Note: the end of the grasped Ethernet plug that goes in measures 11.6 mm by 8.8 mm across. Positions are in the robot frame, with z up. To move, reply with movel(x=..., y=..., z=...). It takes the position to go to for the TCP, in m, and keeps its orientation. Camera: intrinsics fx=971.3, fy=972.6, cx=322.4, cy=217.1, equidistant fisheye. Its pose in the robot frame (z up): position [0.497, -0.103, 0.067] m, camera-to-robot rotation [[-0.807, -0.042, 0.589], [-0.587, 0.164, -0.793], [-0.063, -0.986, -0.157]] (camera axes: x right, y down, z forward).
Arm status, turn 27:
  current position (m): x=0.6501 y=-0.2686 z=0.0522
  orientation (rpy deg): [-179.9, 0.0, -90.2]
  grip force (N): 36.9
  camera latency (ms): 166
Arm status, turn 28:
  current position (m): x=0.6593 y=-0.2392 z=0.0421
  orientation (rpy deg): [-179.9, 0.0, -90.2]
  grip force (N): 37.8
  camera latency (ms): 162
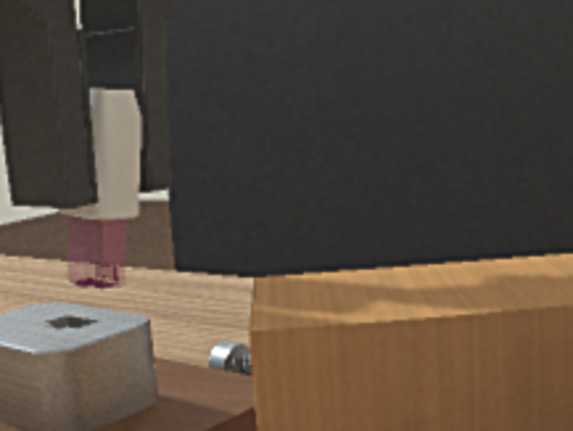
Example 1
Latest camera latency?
162 ms
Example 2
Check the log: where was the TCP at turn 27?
x=0.6501 y=-0.2686 z=0.0522
